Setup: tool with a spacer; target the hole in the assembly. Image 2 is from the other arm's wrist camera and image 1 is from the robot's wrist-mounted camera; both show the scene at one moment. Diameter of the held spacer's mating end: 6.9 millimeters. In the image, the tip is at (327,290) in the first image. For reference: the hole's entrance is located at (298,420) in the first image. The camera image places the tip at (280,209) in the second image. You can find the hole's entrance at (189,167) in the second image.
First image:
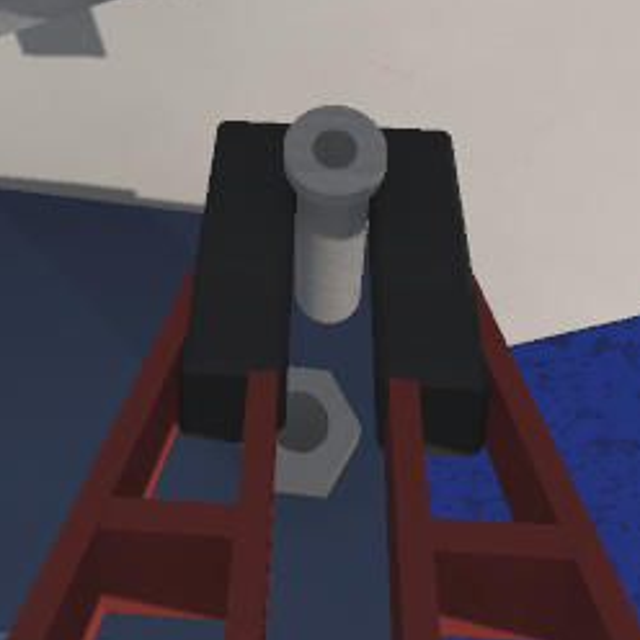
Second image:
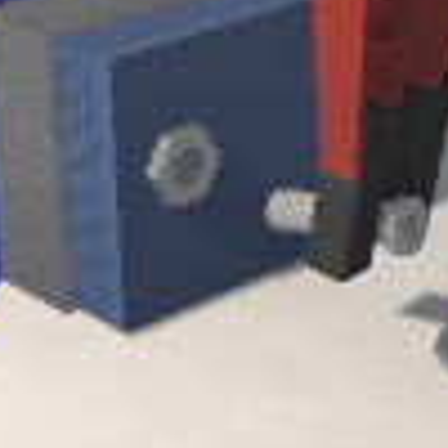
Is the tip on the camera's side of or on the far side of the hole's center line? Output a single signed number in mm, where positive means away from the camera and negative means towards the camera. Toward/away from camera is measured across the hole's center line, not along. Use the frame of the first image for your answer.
0.9
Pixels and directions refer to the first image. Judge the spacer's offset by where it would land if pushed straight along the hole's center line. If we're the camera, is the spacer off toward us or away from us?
away from us
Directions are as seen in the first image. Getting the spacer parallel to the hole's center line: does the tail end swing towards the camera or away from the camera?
away
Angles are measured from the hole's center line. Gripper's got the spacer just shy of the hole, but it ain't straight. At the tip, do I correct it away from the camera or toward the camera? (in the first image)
Toward
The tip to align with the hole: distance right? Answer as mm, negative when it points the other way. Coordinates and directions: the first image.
0.3
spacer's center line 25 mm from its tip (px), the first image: (334,158)
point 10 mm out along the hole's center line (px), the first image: (310,371)
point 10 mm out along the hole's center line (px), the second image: (227,183)
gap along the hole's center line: 23.2 mm
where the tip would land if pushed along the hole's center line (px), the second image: (189,172)
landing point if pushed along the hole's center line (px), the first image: (297,412)
